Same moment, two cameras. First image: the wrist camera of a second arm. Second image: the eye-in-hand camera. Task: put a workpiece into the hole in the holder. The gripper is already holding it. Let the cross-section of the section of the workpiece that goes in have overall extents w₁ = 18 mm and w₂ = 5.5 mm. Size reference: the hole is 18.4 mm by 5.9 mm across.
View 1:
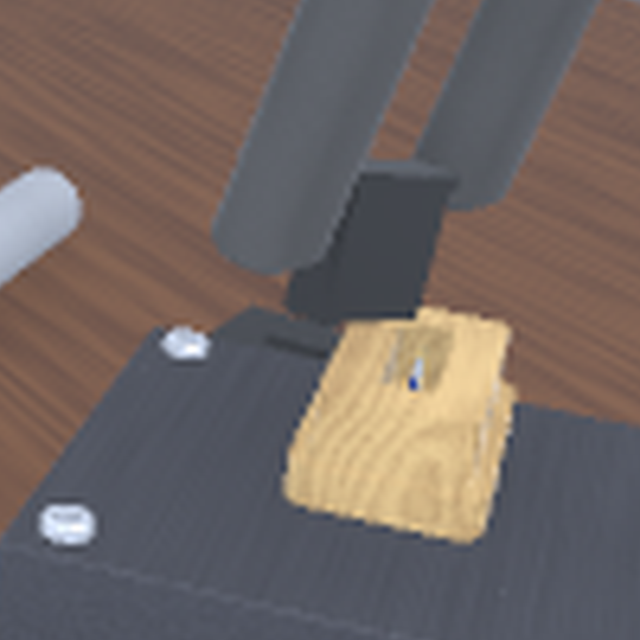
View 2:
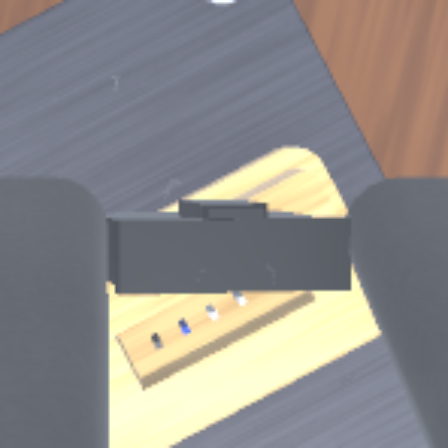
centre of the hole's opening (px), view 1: (418,356)
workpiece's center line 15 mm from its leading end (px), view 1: (385,181)
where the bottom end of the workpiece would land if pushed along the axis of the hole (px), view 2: (184,238)
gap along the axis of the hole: 2.7 mm
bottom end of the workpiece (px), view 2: (186,241)
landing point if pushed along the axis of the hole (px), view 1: (347,338)
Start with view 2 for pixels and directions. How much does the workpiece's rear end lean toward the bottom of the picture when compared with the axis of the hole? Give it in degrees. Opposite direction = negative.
-1
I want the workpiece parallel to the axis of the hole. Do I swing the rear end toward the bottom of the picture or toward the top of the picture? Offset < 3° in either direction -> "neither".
neither
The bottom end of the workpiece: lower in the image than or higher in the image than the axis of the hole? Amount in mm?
higher, 7.4 mm
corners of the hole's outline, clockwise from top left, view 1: (403,321), (456,331), (435,393), (378,382)
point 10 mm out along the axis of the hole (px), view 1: (434,269)
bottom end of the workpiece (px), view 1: (351,315)
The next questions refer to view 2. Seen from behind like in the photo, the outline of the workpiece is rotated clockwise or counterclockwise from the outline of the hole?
clockwise
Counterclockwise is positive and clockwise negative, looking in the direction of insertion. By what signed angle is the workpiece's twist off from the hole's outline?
-28°
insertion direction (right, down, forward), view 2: [-0.01, -0.01, 1.00]
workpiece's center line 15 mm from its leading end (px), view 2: (231,254)
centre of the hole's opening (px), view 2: (215,317)
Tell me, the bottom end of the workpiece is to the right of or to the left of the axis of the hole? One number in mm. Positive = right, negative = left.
-2.9
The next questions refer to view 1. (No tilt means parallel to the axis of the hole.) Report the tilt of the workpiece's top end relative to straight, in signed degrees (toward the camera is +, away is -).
-9°
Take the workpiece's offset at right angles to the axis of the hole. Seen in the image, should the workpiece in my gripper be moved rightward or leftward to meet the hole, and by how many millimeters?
Rightward, 7.8 mm
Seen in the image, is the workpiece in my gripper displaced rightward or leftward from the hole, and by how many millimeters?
Leftward, 7.8 mm
